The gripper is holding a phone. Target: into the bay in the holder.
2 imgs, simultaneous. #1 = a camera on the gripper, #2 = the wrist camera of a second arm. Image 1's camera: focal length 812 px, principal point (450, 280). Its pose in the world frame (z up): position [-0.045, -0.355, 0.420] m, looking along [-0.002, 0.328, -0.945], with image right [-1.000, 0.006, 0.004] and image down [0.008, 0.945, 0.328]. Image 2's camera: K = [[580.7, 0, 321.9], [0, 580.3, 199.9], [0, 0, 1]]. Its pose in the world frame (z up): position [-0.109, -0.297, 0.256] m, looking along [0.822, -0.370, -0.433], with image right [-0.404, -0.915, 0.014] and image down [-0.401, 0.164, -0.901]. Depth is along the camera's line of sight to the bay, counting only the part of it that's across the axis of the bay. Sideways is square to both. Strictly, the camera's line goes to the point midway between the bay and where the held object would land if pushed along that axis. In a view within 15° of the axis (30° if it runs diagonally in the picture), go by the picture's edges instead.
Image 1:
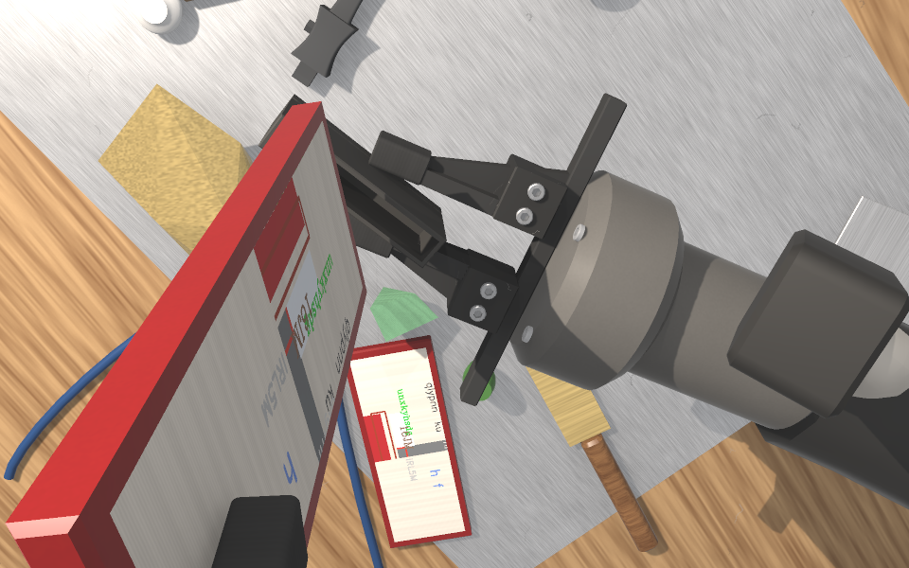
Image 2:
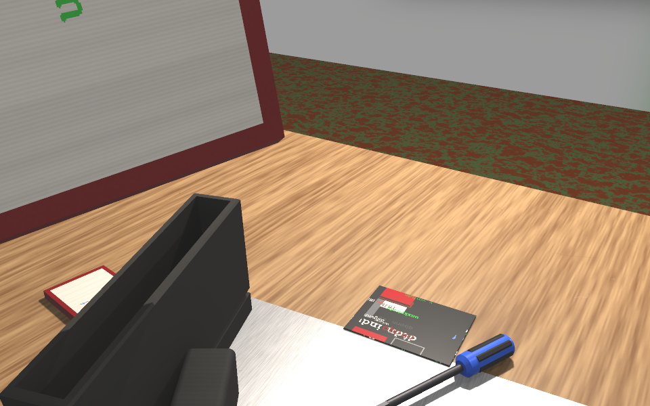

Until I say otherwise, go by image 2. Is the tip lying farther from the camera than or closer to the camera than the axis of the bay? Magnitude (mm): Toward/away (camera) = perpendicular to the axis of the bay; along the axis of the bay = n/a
Farther, 5.3 mm

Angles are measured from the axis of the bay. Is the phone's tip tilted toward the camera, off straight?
Yes.

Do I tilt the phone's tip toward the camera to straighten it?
No.

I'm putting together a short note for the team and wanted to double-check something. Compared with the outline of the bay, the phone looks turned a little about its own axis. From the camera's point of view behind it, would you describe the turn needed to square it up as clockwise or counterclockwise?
Counterclockwise

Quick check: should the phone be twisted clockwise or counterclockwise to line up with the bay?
counterclockwise

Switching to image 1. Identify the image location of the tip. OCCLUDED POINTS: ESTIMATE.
(332, 202)

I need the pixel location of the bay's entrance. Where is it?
(355, 194)

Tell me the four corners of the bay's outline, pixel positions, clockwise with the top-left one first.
(283, 122), (439, 241), (421, 262), (265, 145)

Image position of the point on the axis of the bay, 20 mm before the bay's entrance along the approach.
(352, 217)

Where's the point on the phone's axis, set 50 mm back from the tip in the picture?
(295, 297)

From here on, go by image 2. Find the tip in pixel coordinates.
(140, 186)

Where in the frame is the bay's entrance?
(145, 274)

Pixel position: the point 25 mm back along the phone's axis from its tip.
(92, 38)

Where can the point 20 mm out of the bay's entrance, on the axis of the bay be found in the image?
(123, 172)

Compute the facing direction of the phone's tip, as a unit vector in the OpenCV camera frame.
[0.14, 0.87, 0.46]

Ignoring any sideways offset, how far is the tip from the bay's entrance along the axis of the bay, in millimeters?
14.2 mm

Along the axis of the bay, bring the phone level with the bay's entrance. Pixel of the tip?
(154, 255)

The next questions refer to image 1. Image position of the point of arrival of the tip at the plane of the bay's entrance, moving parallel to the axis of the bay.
(335, 187)

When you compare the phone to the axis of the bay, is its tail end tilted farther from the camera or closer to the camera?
Farther
